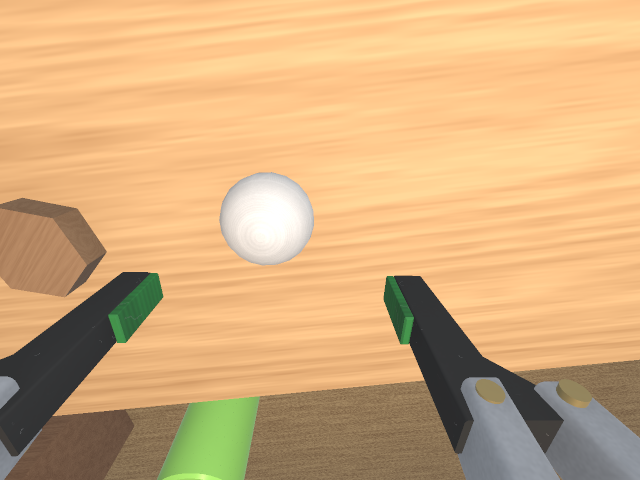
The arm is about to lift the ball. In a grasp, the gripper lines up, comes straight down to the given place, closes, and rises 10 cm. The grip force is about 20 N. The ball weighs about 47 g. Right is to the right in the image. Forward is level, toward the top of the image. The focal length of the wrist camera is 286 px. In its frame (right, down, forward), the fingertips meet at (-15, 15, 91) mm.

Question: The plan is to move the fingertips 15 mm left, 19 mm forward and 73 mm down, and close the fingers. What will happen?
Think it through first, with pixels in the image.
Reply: Open fingertips: (193, 178) and (328, 181)
Their height above the table: 32 mm
Way in: clear.
The fingers overlap it by 12 mm from their tips.
They meet a corner or a slope.
That's too steep for friction to hold.
Answer: It slips out as the fingers close.
